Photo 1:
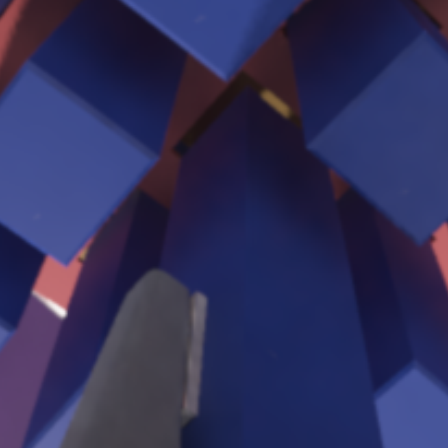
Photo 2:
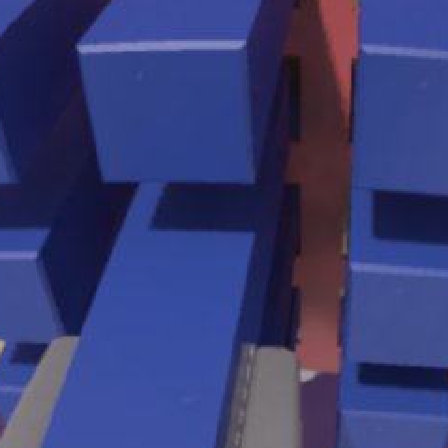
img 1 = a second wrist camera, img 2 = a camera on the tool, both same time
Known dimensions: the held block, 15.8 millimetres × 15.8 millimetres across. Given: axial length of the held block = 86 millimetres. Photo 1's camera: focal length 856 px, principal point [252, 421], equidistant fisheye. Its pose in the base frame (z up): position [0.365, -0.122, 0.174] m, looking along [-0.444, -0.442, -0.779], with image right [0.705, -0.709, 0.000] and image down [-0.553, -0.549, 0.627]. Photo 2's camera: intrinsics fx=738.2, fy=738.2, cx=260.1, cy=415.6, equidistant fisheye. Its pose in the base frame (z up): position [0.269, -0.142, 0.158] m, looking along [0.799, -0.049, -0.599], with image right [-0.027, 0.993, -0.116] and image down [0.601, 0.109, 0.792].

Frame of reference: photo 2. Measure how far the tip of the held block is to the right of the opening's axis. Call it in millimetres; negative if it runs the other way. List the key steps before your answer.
Tip at [242, 106], opening at [248, 100]
Gap along the axis ≈ 2.1 mm
Pushed straight in, it lands at [243, 101]
Its miss has a component of 4.8 px left
Scale that way ≈ 5.91 px/mm
Offset = 4.8 / 5.91 = 0.8 mm
Answer: -0.8
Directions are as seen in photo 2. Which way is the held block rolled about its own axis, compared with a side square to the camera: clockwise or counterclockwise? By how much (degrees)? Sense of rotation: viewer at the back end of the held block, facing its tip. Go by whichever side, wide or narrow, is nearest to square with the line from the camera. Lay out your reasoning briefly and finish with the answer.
Across its tip, its midline runs from [198, 106] to [286, 108]
Square to the camera, that would run from [199, 95] to [284, 118]
So it's rolled about 17° counterclockwise
Answer: counterclockwise, 17°
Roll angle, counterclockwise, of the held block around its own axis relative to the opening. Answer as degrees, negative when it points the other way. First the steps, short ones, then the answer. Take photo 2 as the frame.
Across its tip, its midline runs from [198, 106] to [286, 108]
Matched to the opening, that would run from [198, 106] to [286, 108]
So it's rolled about 0°
Answer: 0
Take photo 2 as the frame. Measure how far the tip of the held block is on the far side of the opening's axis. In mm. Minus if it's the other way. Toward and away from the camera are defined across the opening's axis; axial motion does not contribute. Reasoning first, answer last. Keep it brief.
Photo 2: tip at [242, 106], opening at [248, 100]
Photo 1: tip at [252, 152], opening at [248, 145]
Let g be the gap along the axis, d the offset away from photo 2's camera, and s the offset to the right in photo 2
s ≈ -0.8 mm
In photo 2 it looks 1.3 mm out along the axis: 0.49 g + 0.87 d + 0.01 s = 1.3
In photo 1 it looks 1.2 mm out along the axis: 0.35 g - 0.51 d - 0.78 s = 1.2
Solving: g = 2.1 mm, d = 0.3 mm
Answer: 0.3
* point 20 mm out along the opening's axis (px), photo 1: [247, 196]
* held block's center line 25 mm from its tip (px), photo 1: [252, 221]
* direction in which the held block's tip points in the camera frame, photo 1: [0.00, -0.63, 0.78]
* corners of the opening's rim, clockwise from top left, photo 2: [193, 55], [300, 56], [301, 145], [202, 143]
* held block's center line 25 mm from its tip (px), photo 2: [218, 191]
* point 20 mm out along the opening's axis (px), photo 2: [231, 163]
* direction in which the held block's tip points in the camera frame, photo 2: [0.12, -0.79, 0.60]
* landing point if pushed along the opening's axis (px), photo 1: [252, 148]
